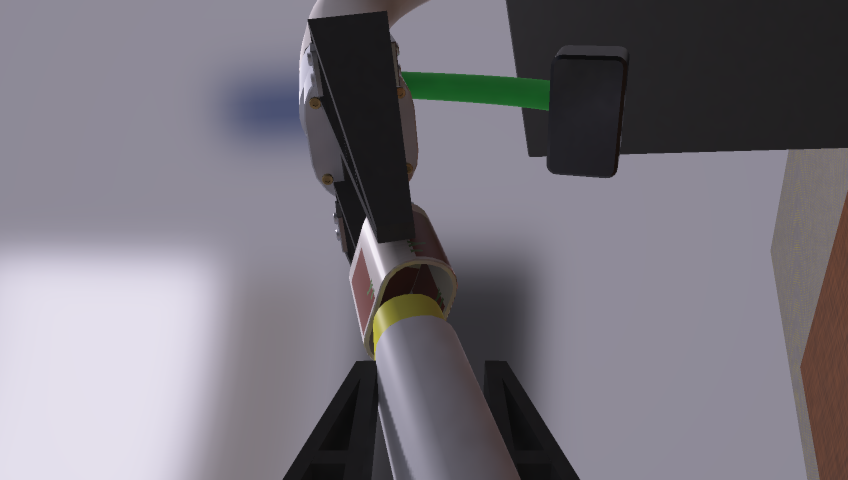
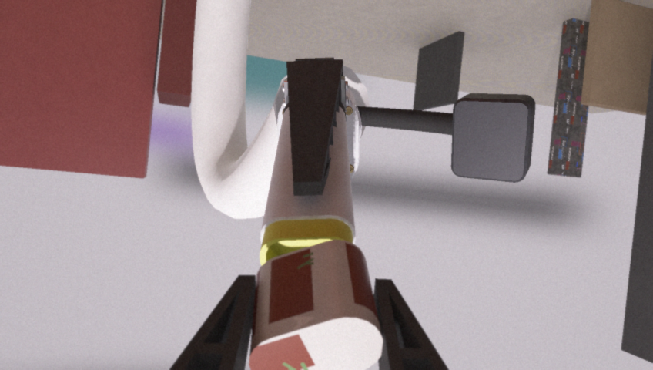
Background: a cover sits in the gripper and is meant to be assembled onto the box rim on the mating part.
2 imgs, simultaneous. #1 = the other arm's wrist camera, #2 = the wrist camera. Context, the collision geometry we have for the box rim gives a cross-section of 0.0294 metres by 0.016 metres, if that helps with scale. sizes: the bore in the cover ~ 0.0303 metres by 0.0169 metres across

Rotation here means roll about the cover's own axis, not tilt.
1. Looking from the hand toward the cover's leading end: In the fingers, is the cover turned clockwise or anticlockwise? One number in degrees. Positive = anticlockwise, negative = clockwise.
21
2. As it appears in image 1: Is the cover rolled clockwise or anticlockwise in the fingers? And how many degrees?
21 degrees clockwise
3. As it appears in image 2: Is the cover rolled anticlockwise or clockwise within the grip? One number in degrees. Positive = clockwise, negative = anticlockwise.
-21
